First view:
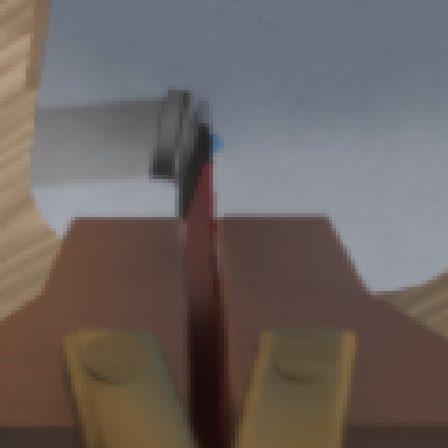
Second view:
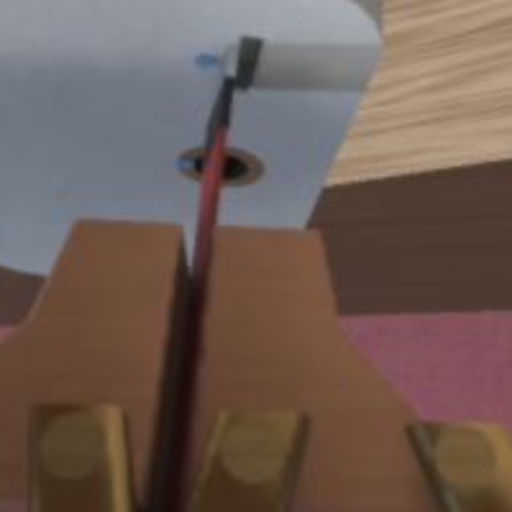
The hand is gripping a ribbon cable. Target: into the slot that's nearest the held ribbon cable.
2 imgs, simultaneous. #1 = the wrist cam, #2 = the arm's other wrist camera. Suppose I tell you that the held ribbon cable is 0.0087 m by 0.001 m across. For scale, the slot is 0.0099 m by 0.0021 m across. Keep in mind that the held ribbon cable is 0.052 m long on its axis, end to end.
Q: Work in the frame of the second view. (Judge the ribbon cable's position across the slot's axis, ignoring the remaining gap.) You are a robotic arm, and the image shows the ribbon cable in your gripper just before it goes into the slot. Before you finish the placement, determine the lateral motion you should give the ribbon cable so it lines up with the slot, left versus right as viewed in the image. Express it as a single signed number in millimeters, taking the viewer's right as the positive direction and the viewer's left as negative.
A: +2 mm
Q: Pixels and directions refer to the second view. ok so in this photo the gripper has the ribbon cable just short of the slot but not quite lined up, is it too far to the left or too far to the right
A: too far to the left
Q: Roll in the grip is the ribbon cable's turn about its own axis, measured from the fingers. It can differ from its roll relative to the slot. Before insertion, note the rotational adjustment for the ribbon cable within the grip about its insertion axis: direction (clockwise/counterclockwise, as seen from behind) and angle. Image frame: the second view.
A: Counterclockwise, 15°
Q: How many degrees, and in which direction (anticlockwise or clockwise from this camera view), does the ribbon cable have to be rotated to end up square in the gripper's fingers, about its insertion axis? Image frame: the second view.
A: 15°, anticlockwise
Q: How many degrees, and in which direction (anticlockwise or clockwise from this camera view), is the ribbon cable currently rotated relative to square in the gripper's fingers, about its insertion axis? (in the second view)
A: 15°, clockwise
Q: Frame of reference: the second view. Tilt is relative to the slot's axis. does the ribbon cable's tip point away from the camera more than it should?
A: yes
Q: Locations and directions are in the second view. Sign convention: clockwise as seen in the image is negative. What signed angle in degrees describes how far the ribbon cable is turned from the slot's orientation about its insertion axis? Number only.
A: -5
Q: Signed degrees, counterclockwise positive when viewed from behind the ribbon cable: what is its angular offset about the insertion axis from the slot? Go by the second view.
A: -5
